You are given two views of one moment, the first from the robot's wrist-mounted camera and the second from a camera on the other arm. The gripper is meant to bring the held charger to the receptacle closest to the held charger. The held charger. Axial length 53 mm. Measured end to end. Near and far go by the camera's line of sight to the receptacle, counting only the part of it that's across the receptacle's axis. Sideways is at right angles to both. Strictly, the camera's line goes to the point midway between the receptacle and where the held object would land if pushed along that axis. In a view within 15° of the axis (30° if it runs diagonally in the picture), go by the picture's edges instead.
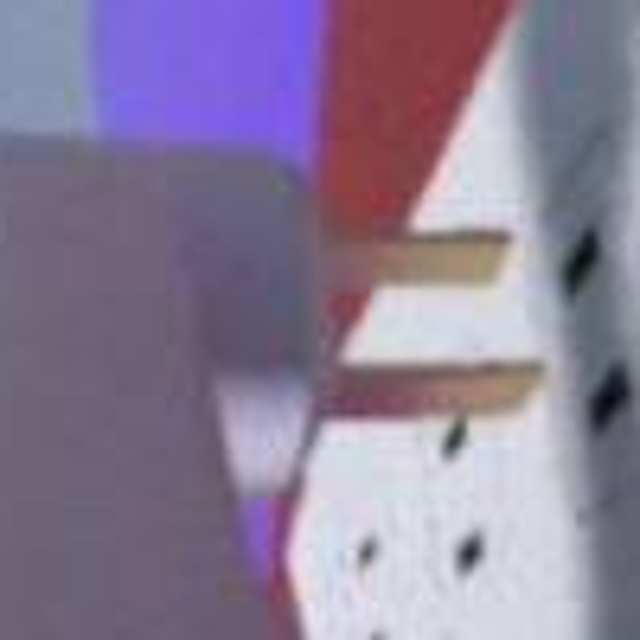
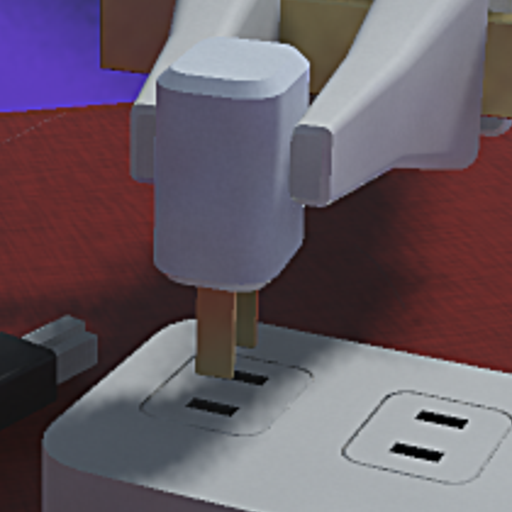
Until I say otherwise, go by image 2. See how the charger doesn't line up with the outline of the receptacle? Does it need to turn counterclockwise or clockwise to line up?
clockwise
